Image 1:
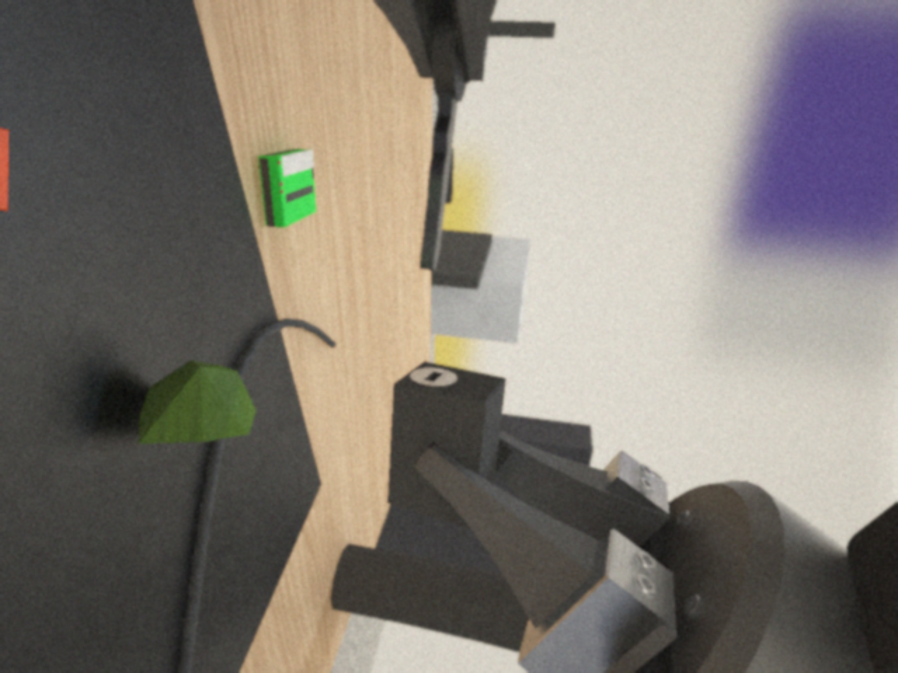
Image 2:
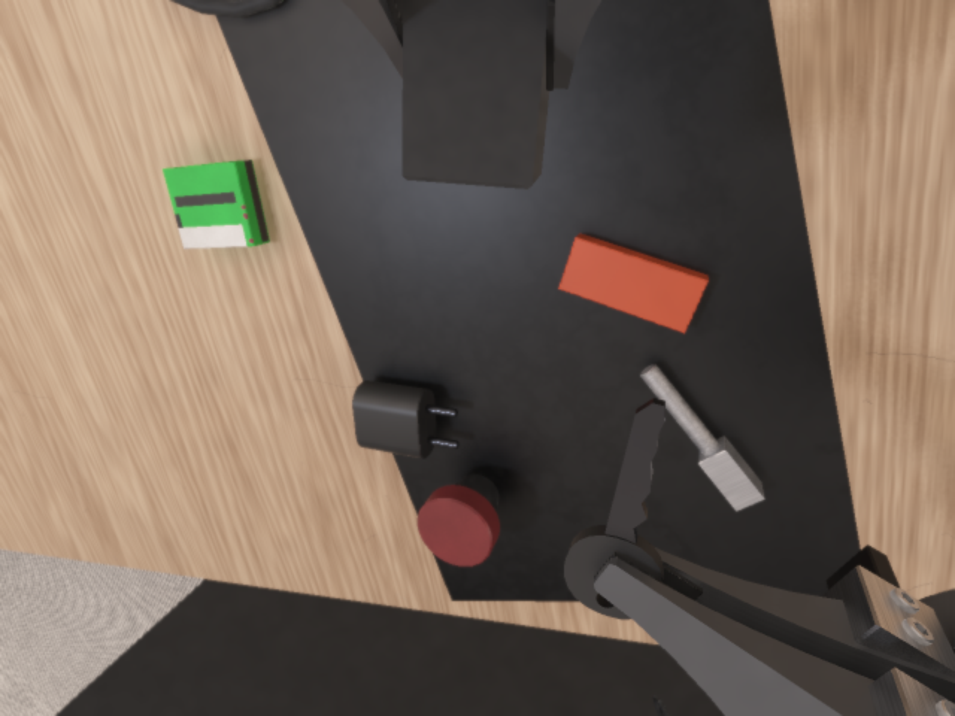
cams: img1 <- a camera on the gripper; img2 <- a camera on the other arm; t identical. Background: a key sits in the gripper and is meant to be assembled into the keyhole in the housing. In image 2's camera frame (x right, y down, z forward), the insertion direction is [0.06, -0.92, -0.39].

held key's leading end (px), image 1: (427, 269)
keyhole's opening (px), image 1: (433, 376)
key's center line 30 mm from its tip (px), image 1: (447, 96)
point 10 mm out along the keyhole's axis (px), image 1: (436, 342)
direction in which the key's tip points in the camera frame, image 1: [-0.13, 0.96, 0.25]
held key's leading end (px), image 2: (659, 401)
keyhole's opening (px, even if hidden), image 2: (488, 176)
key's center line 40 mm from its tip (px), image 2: (612, 574)
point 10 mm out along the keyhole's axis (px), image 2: (485, 232)
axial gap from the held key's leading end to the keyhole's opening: 36 mm
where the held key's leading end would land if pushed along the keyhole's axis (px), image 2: (701, 198)
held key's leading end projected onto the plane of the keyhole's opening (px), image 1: (415, 439)
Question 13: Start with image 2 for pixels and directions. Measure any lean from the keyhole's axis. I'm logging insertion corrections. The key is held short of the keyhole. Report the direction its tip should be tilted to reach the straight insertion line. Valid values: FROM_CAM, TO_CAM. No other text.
TO_CAM
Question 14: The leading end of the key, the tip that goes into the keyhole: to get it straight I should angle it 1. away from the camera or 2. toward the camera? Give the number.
2
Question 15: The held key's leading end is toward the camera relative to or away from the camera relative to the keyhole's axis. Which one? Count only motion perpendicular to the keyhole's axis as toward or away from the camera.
toward
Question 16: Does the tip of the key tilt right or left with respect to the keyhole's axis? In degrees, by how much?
right, 3 deg
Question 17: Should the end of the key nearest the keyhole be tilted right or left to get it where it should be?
left
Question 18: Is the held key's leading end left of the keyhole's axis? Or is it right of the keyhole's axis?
right
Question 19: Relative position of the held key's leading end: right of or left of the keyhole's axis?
right
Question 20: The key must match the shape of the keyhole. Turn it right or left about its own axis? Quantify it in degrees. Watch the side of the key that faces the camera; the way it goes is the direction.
right, 12 deg
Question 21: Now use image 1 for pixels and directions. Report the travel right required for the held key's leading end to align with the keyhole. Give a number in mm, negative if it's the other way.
3
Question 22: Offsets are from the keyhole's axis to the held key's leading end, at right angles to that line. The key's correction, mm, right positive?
3 mm
